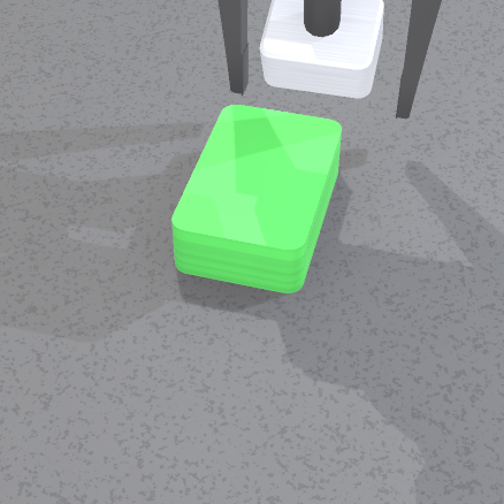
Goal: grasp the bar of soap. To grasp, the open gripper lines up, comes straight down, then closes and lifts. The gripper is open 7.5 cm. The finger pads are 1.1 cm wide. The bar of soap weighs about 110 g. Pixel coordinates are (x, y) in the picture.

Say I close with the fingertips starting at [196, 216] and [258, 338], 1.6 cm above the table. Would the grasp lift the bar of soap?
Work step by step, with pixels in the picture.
Way in: a finger hits the bar of soap at [206, 194].
Answer: No.
